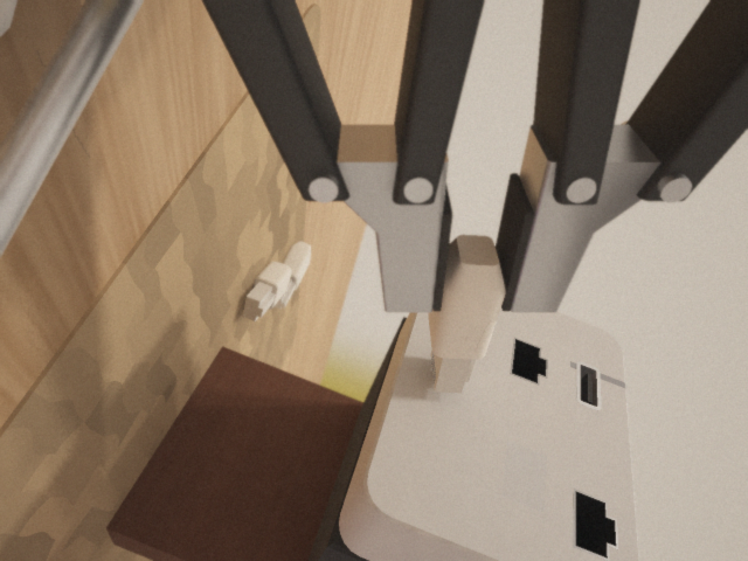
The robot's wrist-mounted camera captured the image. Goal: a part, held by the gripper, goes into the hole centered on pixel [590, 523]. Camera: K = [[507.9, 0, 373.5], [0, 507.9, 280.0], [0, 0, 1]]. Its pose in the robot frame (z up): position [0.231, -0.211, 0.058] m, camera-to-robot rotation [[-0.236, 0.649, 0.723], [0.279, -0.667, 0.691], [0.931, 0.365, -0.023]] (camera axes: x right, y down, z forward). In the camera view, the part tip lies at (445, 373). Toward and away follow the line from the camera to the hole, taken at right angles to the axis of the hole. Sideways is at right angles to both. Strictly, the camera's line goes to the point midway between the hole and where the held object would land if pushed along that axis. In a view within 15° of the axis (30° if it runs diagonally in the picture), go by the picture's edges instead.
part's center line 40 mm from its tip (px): (477, 251)
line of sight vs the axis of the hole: 38.3 deg
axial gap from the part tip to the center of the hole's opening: 2.4 mm
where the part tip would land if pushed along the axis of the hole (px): (442, 378)

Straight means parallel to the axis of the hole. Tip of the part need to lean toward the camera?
Yes

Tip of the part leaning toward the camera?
No

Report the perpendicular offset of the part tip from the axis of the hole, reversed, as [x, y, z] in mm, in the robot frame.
[0.0, -22.0, 39.9]

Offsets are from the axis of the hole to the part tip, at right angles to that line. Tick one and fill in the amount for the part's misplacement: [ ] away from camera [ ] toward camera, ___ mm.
Toward camera, 2.8 mm

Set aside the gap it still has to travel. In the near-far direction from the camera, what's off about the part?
It's too near the camera.

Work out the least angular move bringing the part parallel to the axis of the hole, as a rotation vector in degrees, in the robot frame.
[0, 11, 2]

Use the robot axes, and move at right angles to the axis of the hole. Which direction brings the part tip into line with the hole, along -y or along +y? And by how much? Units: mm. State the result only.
-y, 22.0 mm

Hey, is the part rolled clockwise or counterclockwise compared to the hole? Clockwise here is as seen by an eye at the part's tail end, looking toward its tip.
counterclockwise

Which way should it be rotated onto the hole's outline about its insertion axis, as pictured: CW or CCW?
CW

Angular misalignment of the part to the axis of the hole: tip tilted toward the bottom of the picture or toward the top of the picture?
down

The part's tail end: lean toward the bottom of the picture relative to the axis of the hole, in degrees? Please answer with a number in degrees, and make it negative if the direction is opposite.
-10.7
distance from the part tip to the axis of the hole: 45.6 mm
